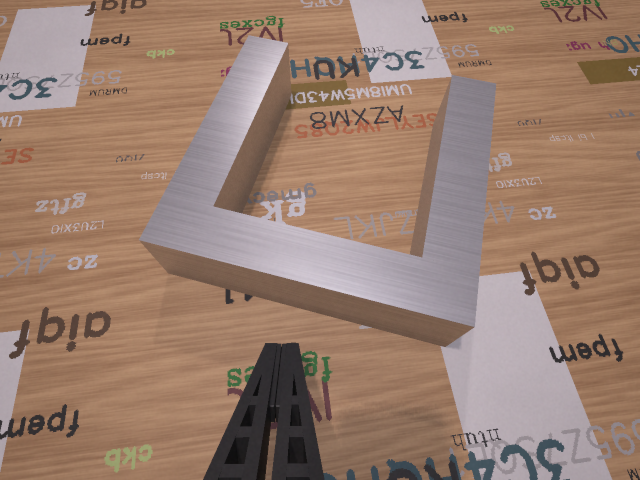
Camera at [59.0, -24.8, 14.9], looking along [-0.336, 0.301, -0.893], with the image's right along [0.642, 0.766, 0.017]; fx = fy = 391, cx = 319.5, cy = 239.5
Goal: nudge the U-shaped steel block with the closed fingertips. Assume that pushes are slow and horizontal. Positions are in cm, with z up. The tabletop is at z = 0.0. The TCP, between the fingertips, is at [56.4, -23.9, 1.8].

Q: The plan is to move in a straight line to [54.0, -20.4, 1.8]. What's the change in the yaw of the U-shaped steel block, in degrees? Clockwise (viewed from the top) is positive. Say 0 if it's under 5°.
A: 0
